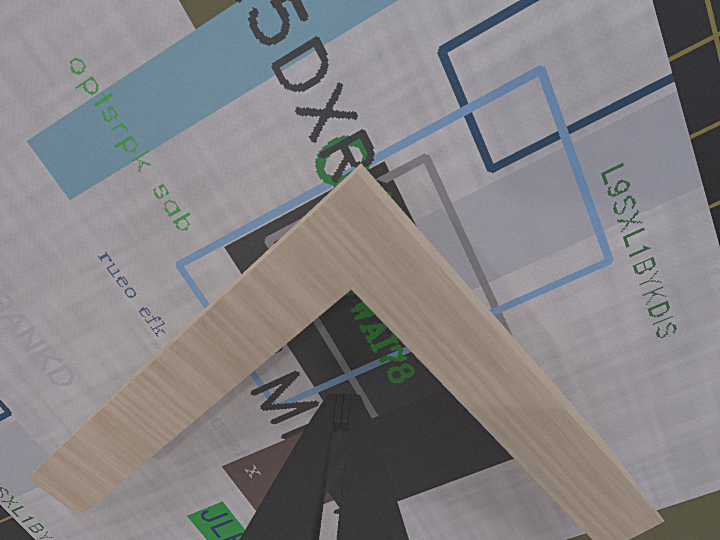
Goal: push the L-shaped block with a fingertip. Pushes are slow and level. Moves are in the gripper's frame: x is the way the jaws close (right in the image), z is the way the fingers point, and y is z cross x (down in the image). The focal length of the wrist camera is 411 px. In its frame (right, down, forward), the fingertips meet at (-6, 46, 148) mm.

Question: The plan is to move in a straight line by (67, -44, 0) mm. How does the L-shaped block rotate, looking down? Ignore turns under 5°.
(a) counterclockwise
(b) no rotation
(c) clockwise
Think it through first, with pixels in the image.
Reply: The push goes from (344, 398) to (553, 287).
In the image, it goes mostly right.
The center of mass is at (349, 362). Projected to the push's height, it's at (350, 351).
The push's line passes below the center of mass.
Pushing right, below the center of mass, turns it counterclockwise.
Answer: a
